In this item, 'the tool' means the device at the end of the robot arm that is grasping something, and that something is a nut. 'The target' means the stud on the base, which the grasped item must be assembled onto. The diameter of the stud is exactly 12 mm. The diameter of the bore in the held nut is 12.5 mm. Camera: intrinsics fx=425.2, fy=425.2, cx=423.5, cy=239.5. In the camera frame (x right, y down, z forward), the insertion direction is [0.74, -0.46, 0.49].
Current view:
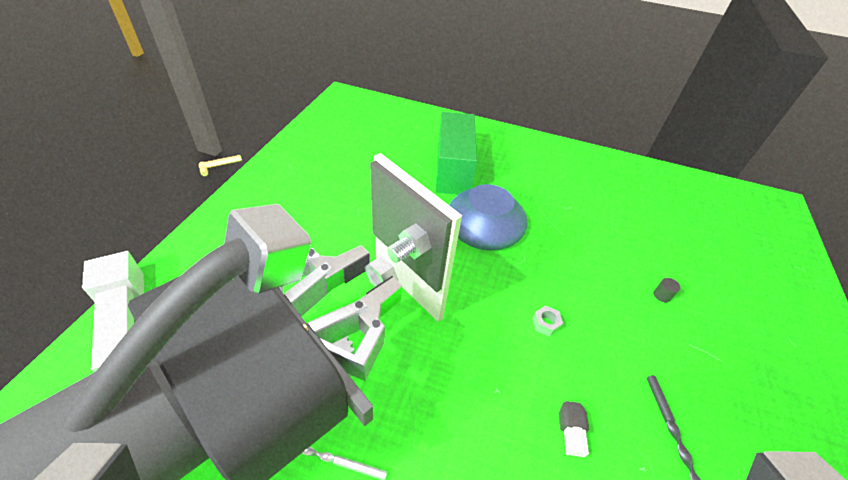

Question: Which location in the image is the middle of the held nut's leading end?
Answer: [387, 270]
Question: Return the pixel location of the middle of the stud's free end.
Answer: [392, 255]
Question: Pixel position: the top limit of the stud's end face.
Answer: [387, 248]
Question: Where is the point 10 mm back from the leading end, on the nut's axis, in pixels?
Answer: [375, 278]
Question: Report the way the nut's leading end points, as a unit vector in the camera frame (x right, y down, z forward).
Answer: [0.74, -0.47, 0.48]
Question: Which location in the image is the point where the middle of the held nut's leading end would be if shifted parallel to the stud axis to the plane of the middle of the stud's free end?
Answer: [397, 264]
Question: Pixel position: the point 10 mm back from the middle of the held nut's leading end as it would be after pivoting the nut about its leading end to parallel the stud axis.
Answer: [375, 278]
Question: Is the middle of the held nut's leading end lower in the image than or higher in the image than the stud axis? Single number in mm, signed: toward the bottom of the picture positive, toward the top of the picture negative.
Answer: 6
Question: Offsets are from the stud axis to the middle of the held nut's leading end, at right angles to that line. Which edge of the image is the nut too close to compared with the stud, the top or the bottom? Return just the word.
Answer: bottom
